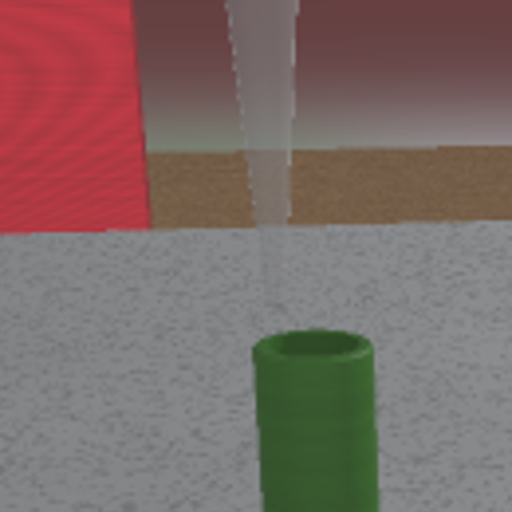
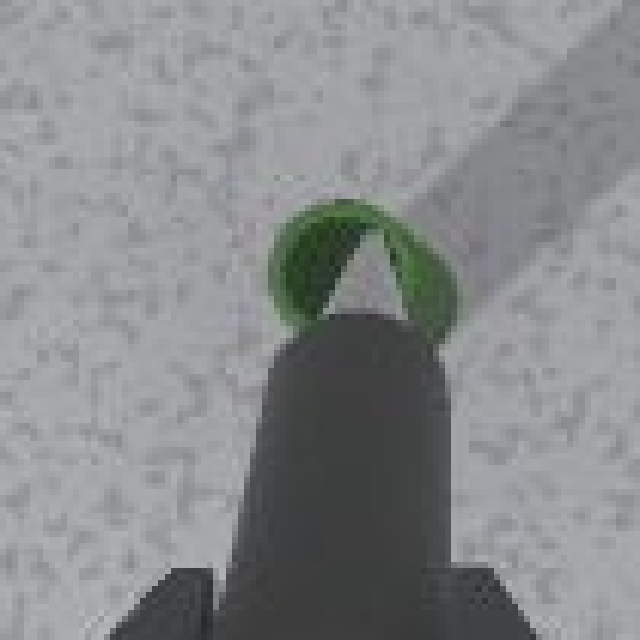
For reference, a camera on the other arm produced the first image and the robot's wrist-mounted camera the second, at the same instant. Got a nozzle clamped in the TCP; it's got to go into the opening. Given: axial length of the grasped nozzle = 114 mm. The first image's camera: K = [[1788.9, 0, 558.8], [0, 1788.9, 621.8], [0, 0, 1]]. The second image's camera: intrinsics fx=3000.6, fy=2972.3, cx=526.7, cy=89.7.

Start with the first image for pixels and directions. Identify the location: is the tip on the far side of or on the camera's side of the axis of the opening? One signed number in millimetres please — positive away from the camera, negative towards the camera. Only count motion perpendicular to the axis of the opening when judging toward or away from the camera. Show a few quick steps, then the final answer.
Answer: Tip at [275, 304], opening at [313, 344]
Gap along the axis ≈ 5.1 mm
Pushed straight in, it lands at [278, 348]
Its miss has a component of 3.6 px towards the camera
Scale that way ≈ 2.34 px/mm
Offset = 3.6 / 2.34 = 1.5 mm
Answer: -1.5
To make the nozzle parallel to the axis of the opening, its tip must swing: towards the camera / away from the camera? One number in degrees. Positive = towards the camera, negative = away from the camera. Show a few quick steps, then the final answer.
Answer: If it were straight, the nozzle would be seen about 76° from end-on
It's seen about 94° from end-on
Its rear end leans 94 - 76 = 18° away from the camera, so its tip points towards the camera
Answer: -18
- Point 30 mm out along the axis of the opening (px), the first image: [300, 70]
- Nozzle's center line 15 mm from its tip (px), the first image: [269, 167]
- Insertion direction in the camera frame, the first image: [-0.01, 0.91, 0.41]
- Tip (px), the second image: [372, 242]
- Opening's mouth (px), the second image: [341, 273]
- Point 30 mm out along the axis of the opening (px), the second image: [299, 252]
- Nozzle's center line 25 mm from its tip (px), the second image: [365, 313]
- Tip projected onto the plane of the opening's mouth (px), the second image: [378, 246]
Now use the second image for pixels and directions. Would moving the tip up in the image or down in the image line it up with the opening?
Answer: Down
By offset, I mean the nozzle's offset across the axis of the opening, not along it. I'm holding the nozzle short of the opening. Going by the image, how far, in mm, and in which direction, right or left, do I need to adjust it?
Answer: 3.4 mm, left
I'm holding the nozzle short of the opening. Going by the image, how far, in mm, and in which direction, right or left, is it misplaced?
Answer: 3.4 mm, right
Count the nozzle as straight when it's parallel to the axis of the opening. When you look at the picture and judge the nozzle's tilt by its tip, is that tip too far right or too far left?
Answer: The tip is too far left.
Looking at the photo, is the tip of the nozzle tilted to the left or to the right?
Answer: To the left.
